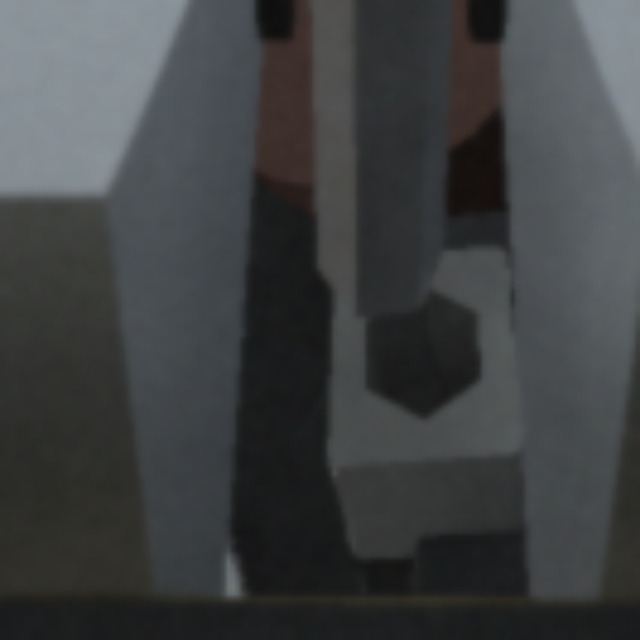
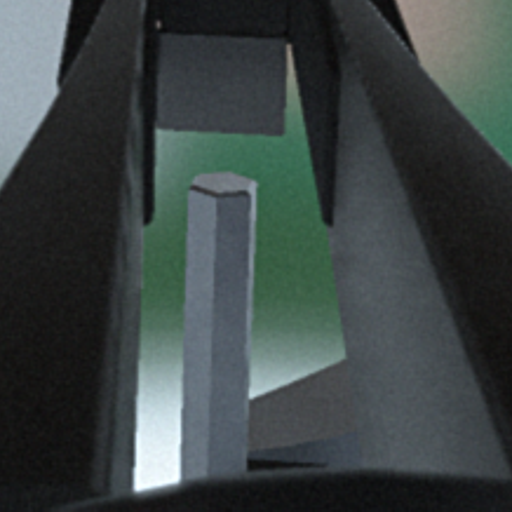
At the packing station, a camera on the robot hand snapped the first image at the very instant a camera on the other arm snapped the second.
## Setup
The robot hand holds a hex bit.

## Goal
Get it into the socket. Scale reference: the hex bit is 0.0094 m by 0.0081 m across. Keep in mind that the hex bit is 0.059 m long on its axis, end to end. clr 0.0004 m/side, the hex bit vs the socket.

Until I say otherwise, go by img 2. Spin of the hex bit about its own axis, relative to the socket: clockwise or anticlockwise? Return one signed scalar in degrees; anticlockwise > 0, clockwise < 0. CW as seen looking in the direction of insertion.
-22
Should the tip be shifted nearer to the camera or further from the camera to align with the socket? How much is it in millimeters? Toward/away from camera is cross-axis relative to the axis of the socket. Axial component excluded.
2 mm nearer
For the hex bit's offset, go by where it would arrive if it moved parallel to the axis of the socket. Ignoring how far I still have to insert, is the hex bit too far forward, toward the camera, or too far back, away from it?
It's too far back.
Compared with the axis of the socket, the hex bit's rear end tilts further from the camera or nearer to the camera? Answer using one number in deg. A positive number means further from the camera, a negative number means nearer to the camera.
-8
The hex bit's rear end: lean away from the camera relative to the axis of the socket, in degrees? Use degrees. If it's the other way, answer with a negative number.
-8
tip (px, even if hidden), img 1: (380, 264)
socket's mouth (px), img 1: (422, 349)
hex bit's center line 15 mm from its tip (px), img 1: (381, 123)
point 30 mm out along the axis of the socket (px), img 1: (370, 77)
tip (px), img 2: (223, 181)
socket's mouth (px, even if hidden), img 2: (222, 108)
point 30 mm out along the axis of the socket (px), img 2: (216, 324)
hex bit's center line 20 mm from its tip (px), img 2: (218, 333)
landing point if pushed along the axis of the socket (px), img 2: (225, 103)
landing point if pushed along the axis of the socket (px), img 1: (399, 354)
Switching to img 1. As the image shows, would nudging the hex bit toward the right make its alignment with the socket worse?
No
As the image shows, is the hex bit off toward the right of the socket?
No
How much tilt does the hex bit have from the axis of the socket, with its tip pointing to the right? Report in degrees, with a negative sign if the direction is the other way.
-8
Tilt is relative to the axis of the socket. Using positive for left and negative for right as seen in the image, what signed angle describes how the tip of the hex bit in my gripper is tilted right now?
8°
